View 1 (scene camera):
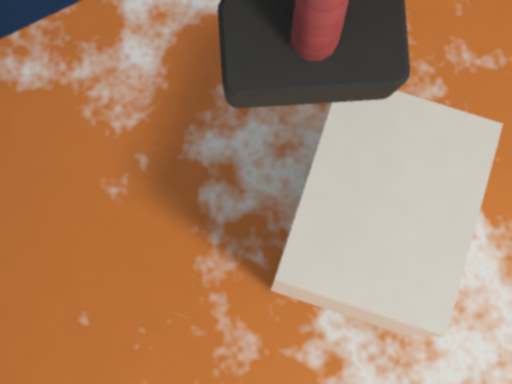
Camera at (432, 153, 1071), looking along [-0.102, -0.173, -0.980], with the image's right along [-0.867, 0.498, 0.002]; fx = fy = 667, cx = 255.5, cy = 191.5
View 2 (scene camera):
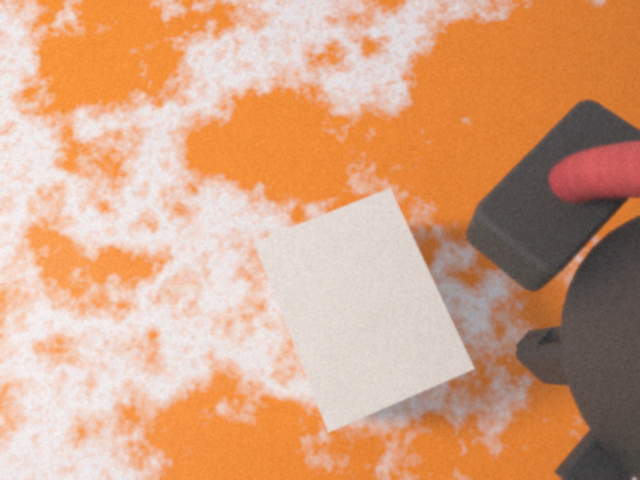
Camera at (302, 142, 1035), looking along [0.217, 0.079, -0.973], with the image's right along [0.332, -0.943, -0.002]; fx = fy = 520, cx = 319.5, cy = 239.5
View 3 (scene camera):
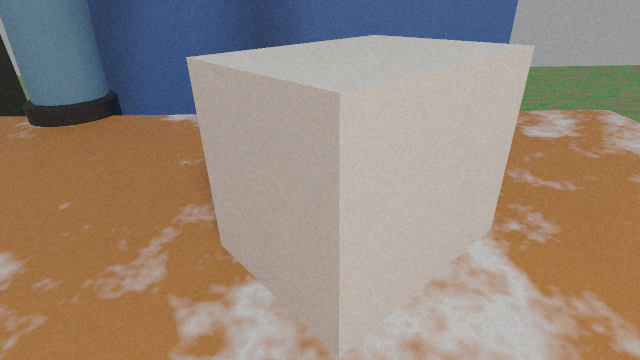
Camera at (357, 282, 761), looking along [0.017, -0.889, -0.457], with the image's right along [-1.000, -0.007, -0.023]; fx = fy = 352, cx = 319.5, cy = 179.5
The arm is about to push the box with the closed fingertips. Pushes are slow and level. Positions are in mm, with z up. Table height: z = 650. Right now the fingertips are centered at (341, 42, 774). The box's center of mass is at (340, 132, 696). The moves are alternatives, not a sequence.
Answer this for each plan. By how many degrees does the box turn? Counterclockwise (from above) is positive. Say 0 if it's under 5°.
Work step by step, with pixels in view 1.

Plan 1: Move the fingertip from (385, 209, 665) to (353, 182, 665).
Center of mass: (375, 215)
Path: (371, 373) to (393, 305)
Looking along the push, its line passes 30 mm right of the center of mass.
Pushing on the right turns it counterclockwise.
Answer: 17

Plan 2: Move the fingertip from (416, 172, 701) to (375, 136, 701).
Center of mass: (375, 215)
Path: (298, 346) to (327, 251)
Looking along the push, its line passes 20 mm left of the center of mass.
Pushing on the left turns it clockwise.
Answer: -9

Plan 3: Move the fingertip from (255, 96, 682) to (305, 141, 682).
Center of mass: (375, 215)
Path: (458, 99) to (429, 202)
Looking along the push, its line passes 30 mm left of the center of mass.
Pushing on the left turns it clockwise.
Answer: -16
